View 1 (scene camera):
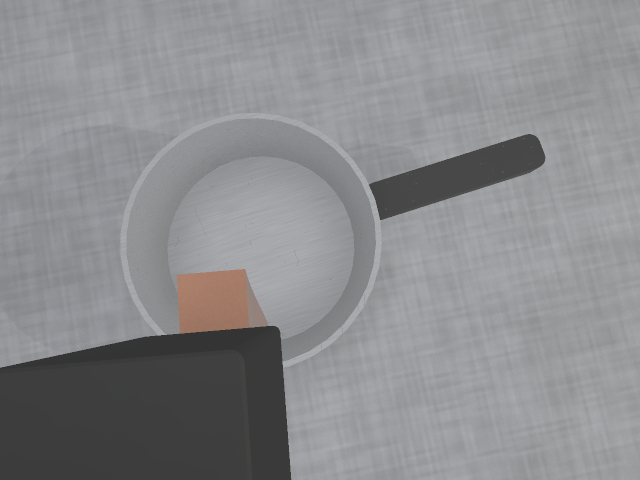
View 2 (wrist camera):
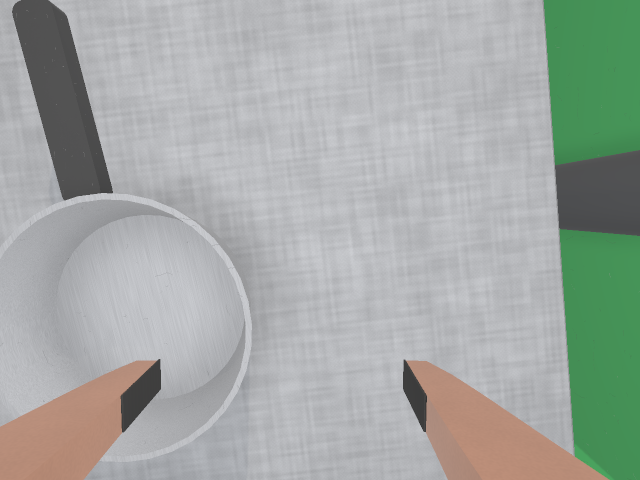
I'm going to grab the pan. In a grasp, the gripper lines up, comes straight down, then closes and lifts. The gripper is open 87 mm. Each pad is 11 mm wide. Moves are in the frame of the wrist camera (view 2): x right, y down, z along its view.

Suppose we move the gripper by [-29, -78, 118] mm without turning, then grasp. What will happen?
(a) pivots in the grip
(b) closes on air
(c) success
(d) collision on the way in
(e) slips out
d
